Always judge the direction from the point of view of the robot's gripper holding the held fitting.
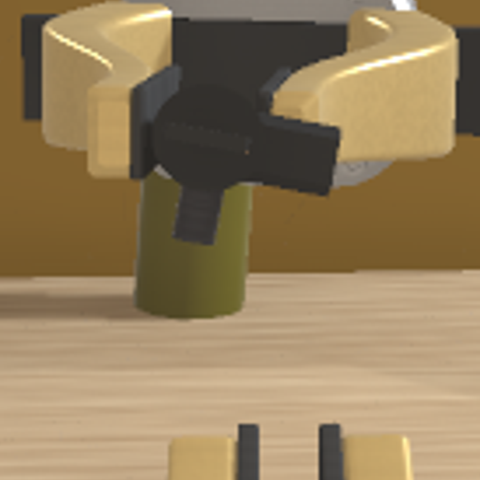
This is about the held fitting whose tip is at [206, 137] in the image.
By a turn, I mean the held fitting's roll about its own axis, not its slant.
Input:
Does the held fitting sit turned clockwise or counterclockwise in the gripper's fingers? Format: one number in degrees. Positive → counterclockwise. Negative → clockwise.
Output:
9
